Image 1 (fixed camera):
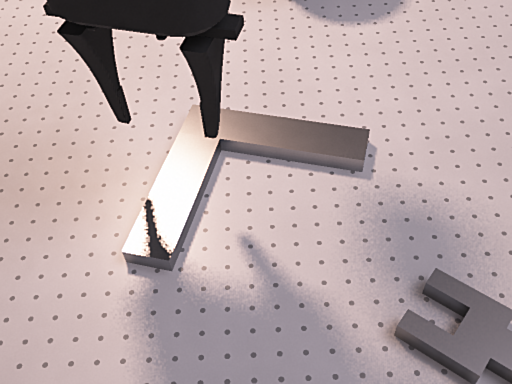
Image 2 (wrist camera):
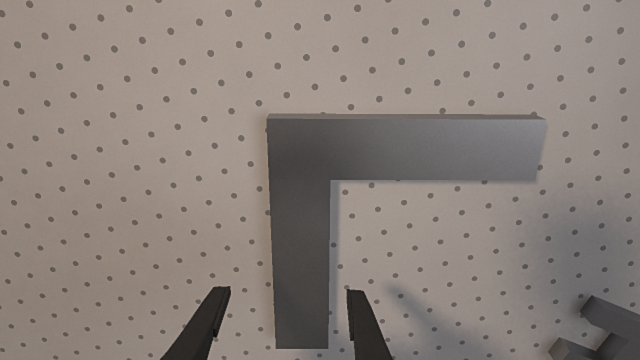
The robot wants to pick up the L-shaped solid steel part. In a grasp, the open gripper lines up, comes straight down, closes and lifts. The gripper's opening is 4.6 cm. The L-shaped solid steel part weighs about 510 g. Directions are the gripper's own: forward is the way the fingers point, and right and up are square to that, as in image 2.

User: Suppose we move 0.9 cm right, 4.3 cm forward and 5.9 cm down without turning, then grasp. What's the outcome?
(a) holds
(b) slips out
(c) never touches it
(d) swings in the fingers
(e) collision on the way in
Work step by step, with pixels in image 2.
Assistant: Open fingertips: (267, 337) and (353, 339)
Their height above the table: 0.6 cm
Way in: clear.
The fingers overlap it by 0.5 cm from their tips.
Width at the pads: 2.7 cm
Once gripped, the pads press on it head-on.
Weight: about 510 g
Center of mass: (354, 202), 8.4 cm horizontally from the middle of where it's gripped
That's more twist than the pads can resist.
Answer: d

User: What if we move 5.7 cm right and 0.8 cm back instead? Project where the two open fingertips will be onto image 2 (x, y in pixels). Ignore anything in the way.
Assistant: (375, 306) and (495, 309)
